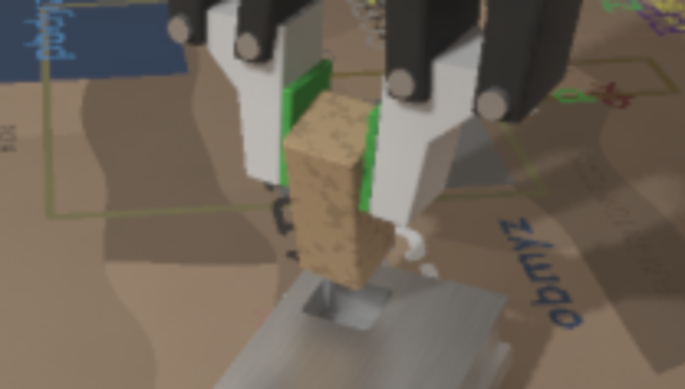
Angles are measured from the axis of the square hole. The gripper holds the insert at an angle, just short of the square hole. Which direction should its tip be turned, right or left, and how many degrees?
Left, 6 degrees
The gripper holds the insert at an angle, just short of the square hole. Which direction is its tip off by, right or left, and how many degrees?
Right, 6 degrees
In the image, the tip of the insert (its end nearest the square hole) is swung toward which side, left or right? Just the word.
right
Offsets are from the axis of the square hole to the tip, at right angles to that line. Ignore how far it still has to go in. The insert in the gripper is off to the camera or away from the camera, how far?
Away from the camera, 3.0 mm.
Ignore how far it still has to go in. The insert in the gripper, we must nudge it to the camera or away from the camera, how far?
To the camera, 3.0 mm.
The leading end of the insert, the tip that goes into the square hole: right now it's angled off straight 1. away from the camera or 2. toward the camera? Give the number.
1
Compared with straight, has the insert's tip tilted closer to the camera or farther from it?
Farther from the camera.
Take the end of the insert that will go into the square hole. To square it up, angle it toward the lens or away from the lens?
Toward the lens
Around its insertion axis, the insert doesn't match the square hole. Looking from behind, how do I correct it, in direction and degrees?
Counter-clockwise by 8°
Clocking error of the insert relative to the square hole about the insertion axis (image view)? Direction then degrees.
CW 8 deg
